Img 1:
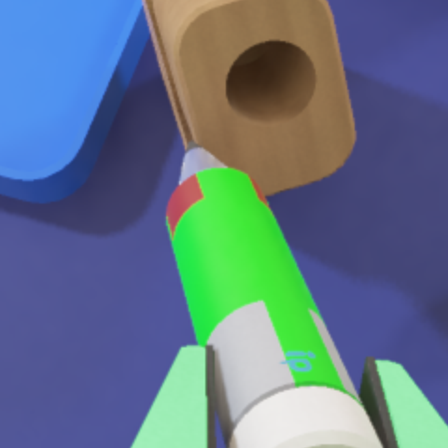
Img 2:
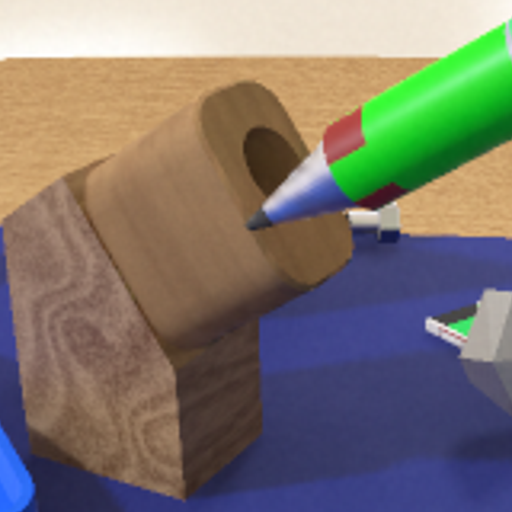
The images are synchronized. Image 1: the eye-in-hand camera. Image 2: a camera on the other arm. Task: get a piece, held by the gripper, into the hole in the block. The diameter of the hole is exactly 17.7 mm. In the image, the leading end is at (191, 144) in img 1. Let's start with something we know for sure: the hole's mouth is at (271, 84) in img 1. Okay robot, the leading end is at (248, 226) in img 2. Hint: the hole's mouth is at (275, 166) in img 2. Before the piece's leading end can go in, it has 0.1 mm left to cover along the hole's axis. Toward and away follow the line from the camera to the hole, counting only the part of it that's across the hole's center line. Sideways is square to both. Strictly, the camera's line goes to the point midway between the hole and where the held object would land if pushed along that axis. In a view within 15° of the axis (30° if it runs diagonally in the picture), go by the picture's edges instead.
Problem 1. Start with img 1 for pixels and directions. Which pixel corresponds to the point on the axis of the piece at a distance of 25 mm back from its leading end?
(214, 208)
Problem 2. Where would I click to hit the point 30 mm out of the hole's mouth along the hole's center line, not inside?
(314, 153)
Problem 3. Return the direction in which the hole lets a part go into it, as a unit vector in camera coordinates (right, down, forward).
[-0.13, -0.40, 0.91]
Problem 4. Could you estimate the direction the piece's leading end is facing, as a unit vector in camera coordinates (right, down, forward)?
[-0.13, -0.40, 0.91]
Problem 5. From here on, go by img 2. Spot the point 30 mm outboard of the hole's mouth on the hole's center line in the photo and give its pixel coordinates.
(393, 97)
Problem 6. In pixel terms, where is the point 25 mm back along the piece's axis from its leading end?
(350, 168)
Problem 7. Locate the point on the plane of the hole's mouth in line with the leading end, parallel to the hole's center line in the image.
(248, 227)
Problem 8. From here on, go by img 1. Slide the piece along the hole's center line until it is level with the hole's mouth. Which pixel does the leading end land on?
(191, 144)
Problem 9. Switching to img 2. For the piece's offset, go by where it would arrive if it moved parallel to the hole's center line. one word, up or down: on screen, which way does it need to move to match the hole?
up
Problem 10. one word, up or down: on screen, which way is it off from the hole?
down
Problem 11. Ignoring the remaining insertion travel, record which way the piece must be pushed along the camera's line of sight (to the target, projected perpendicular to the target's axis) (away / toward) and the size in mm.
Away, 17.8 mm
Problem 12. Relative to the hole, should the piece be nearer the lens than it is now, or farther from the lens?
Farther
